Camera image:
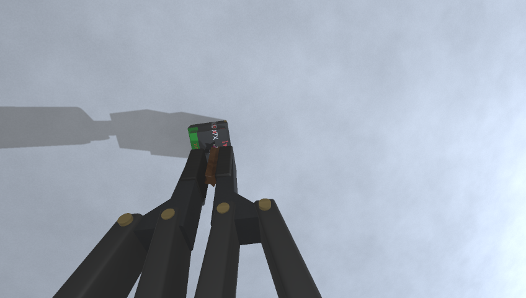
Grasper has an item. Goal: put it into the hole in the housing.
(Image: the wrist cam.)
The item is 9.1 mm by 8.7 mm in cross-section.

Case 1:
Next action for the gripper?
Swing the item's rear end 7° right and 19° up in the image, pivoting on its leading end. Move the item 3.7 mm left and 0.7 mm up in the image. Then slide it straight in.
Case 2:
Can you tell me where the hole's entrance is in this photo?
(211, 148)
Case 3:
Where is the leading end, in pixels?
(217, 151)
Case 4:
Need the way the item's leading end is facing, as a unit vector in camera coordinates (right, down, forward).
[-0.09, -0.55, 0.83]
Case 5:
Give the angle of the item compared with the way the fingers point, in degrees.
0°
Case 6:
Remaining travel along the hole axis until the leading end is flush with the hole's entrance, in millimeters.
Unclear from nearly end-on: roughly 0 to 8 mm. A look from the side would help.
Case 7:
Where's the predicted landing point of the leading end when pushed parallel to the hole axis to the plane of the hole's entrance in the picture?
(217, 149)
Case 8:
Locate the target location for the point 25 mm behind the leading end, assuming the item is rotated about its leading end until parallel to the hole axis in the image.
(217, 163)
